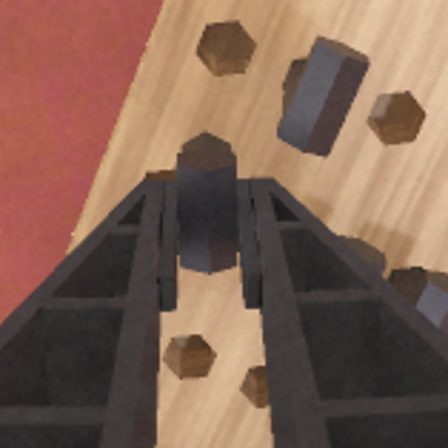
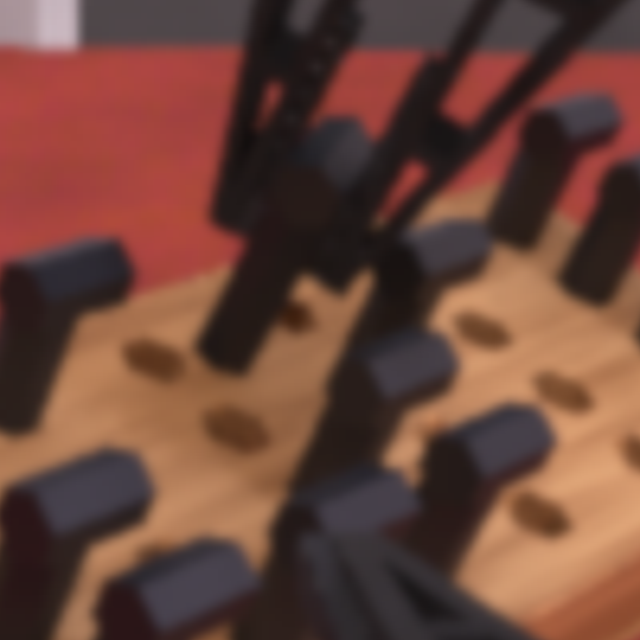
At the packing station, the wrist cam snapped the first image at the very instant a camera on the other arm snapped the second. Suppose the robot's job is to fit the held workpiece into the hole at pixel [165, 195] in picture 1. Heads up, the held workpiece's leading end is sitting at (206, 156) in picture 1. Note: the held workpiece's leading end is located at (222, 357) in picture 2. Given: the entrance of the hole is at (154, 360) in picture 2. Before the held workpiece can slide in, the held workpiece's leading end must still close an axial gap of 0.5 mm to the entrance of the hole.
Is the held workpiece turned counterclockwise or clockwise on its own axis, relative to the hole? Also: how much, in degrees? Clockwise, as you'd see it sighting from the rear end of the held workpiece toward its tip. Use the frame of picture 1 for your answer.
counterclockwise, 23°
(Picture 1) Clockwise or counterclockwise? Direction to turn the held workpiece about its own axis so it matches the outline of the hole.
clockwise
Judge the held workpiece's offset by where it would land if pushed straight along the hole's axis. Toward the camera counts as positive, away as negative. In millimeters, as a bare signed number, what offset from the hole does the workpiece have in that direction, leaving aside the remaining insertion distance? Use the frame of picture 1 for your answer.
9.2
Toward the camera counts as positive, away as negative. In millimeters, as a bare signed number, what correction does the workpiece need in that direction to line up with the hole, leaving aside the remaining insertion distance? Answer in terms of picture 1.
-9.2
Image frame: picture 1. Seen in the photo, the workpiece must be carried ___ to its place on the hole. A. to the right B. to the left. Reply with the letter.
B
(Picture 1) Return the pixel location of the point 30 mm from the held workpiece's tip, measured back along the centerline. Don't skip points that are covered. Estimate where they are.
(208, 226)
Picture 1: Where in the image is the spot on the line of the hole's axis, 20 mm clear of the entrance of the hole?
(150, 237)
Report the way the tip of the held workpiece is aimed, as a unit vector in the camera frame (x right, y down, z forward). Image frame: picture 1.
[0.00, -0.32, 0.95]
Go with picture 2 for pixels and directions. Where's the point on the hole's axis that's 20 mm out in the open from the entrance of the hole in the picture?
(202, 239)
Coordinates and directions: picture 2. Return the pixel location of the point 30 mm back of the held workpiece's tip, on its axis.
(313, 187)
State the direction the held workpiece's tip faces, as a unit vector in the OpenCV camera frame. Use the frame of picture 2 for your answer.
[-0.32, 0.70, 0.64]
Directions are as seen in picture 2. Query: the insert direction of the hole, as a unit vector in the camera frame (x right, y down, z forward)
[-0.27, 0.76, 0.60]
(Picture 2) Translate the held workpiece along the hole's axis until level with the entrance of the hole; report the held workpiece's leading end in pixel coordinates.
(221, 360)
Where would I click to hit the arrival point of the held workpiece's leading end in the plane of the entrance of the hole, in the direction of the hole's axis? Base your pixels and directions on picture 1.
(206, 155)
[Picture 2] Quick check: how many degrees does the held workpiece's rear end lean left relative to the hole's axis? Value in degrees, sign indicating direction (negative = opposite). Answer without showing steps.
-4
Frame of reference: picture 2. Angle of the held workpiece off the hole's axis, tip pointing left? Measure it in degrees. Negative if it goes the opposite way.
+4
